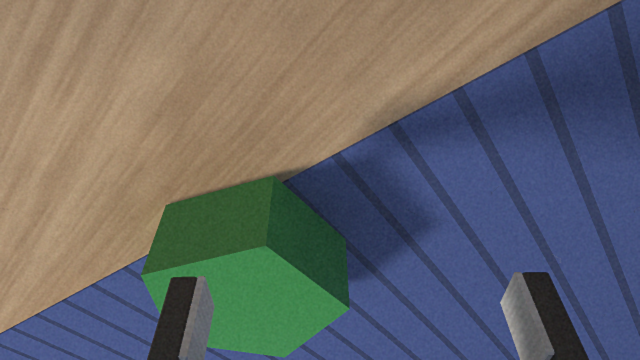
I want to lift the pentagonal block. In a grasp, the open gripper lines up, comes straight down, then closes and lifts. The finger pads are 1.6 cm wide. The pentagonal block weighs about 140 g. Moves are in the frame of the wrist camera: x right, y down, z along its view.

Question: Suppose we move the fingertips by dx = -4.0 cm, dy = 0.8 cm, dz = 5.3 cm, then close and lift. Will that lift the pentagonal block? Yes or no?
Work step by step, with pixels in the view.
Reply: Open fingertips: (147, 277) and (359, 274)
Their height above the table: 2.0 cm
Way in: clear.
The fingers overlap it by 1.6 cm from their tips.
Width at the pads: 7.6 cm
Once gripped, the pads press on it head-on.
Weight: about 140 g
Center of mass: (249, 273), 0.4 cm horizontally from the middle of where it's gripped
The pads can hold that.
Answer: Yes

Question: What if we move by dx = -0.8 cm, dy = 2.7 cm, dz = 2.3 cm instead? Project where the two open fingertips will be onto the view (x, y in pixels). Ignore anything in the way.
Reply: (205, 348) and (456, 345)

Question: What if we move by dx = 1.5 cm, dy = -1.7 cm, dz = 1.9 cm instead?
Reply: (267, 229) and (526, 225)

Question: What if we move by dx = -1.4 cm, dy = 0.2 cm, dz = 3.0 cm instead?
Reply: (192, 276) and (434, 273)

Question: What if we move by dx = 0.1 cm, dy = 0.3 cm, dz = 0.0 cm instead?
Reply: (213, 302) and (509, 298)

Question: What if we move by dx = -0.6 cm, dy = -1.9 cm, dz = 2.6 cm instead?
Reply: (210, 220) and (458, 217)

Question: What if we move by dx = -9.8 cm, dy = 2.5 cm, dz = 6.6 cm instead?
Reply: (29, 310) and (227, 307)

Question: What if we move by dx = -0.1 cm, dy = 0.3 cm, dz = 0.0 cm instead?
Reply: (208, 299) and (504, 295)
